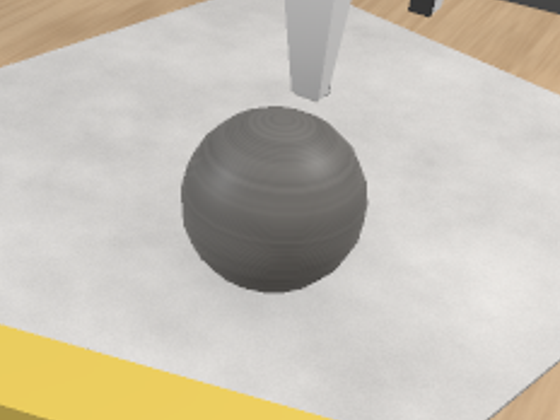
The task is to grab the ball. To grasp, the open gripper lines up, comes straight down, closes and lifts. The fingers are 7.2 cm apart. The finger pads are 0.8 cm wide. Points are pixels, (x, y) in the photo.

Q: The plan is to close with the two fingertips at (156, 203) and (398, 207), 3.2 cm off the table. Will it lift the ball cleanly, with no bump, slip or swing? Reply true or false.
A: true
